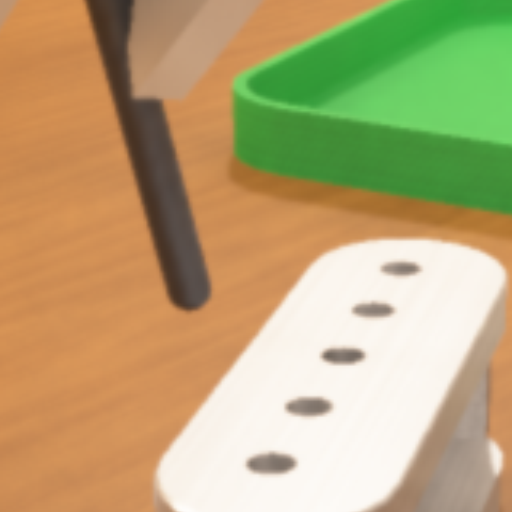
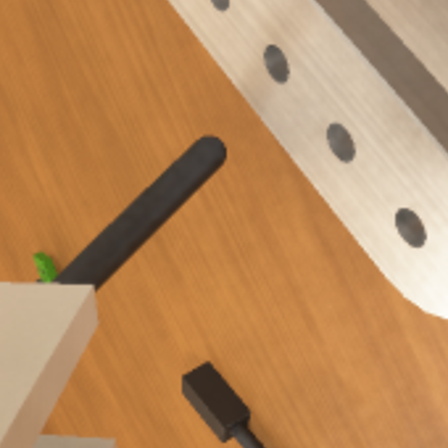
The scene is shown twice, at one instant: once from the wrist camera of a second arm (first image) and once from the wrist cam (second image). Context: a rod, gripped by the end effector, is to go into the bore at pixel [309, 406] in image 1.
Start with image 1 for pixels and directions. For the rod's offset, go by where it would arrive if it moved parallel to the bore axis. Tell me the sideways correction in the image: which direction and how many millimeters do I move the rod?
Right, 12.7 mm

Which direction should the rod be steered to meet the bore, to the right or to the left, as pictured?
It should be steered to the right.

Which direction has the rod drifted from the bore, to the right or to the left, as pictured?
It has drifted to the left.

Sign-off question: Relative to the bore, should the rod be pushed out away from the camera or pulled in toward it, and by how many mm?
In toward the camera, 21.2 mm

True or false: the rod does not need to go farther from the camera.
True

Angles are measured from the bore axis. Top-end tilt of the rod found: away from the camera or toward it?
The top end is tilted 13.8° toward the camera.

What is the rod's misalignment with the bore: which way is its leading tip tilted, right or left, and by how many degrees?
Right, 11.2 degrees
